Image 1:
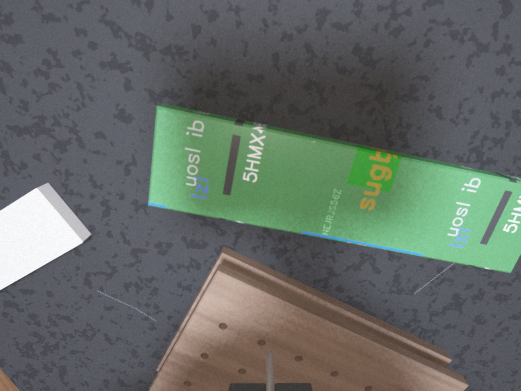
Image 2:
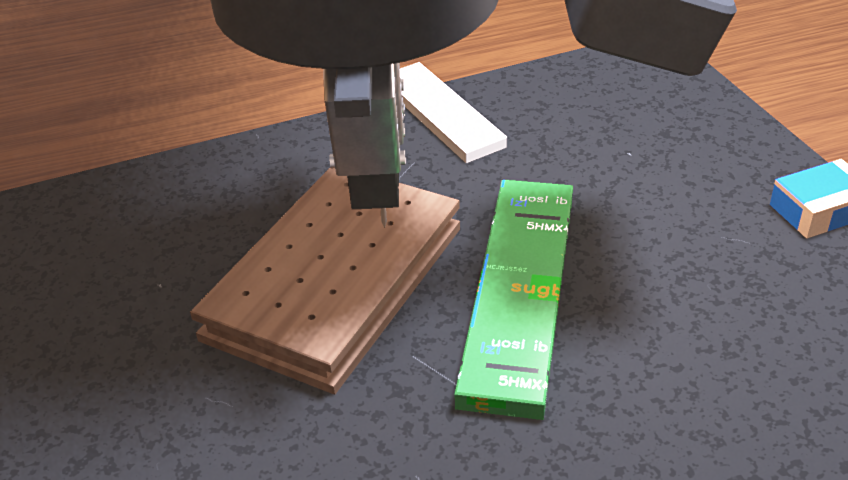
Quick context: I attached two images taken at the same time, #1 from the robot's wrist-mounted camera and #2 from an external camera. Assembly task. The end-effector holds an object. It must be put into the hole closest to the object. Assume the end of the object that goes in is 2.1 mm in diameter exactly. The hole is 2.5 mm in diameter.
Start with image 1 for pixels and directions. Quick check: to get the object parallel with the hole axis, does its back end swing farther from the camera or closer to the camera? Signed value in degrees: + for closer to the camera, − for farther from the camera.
-1

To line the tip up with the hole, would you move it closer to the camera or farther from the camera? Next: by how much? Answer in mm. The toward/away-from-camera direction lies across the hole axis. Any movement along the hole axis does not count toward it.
Closer, 2.0 mm

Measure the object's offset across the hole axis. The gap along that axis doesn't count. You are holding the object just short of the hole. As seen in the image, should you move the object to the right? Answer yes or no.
No
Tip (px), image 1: (269, 348)
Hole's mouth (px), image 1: (261, 342)
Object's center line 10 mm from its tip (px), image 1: (269, 376)
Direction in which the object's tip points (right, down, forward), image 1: [0.00, -0.33, 0.94]
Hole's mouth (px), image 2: (390, 223)
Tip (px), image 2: (384, 227)
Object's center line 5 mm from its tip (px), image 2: (383, 216)
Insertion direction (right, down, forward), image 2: [0.04, 0.76, 0.65]
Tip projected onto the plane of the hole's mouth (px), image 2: (384, 228)
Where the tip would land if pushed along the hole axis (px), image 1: (269, 347)

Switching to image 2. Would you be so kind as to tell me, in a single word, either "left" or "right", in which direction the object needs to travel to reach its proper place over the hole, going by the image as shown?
right

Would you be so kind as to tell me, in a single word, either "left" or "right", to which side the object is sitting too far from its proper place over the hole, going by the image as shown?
left

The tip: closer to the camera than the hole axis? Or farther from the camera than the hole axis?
Closer
